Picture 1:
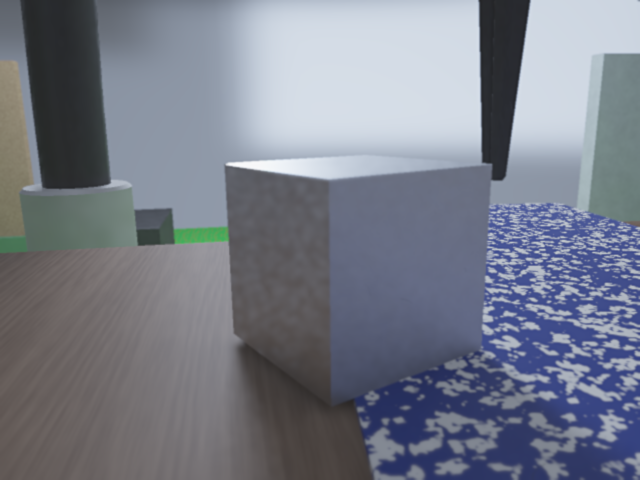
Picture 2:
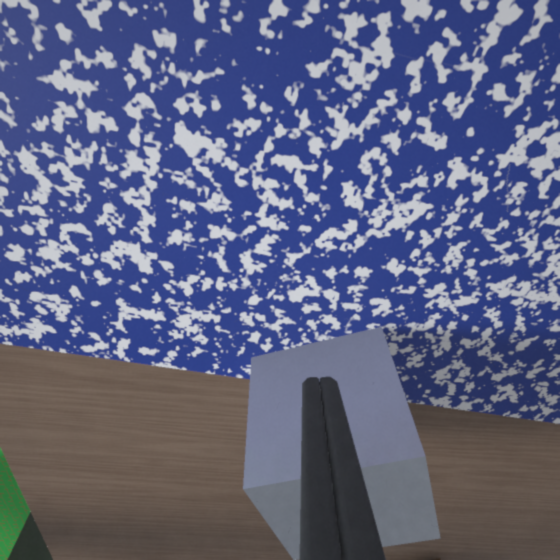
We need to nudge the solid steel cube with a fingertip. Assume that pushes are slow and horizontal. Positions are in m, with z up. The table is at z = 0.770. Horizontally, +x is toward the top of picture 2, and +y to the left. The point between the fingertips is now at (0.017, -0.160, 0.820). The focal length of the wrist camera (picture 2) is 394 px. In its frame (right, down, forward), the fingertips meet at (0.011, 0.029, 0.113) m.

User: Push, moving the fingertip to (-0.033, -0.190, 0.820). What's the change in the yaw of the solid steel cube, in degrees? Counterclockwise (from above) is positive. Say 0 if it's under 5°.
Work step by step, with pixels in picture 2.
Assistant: The push goes from (319, 381) to (395, 474).
In picture 2, it goes mostly down.
The center of mass is at (338, 440). Projected to the push's height, it's at (345, 490).
The push's line passes right of the center of mass.
Pushing down, right of the center of mass, turns it clockwise.
Answer: -29
